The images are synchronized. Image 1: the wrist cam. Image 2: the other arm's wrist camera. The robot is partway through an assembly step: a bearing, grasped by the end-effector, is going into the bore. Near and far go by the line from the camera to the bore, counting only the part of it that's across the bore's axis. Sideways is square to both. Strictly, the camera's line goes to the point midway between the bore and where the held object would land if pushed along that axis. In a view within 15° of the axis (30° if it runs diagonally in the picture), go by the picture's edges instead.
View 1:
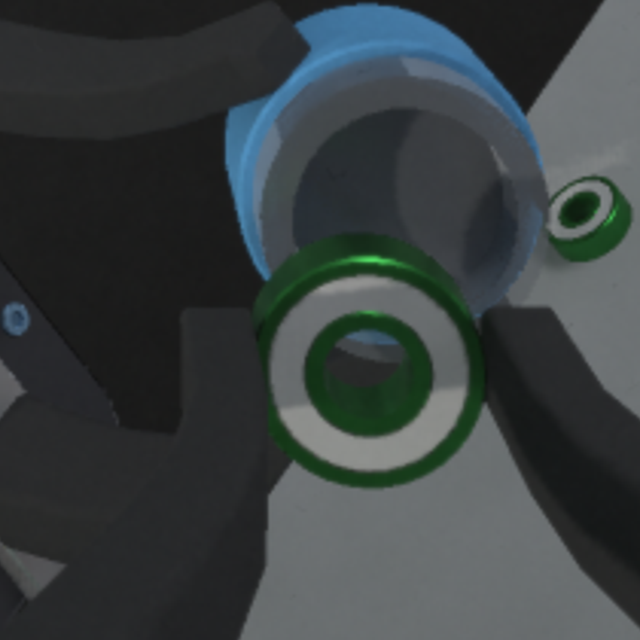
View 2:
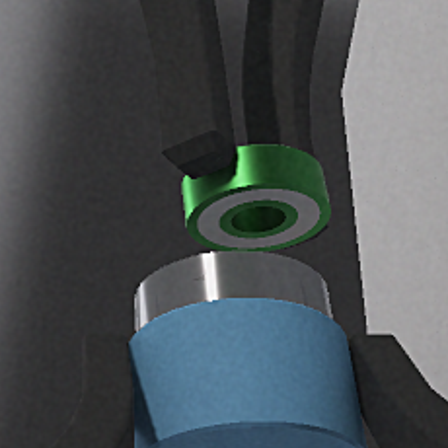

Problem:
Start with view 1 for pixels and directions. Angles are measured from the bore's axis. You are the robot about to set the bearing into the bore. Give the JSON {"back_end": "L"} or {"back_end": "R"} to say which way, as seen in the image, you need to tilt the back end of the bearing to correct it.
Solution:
{"back_end": "R"}
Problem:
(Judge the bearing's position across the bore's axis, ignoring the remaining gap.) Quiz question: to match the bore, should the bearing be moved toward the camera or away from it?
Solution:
Toward it
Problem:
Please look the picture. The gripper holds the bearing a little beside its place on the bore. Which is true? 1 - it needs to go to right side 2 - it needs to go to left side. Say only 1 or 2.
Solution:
1
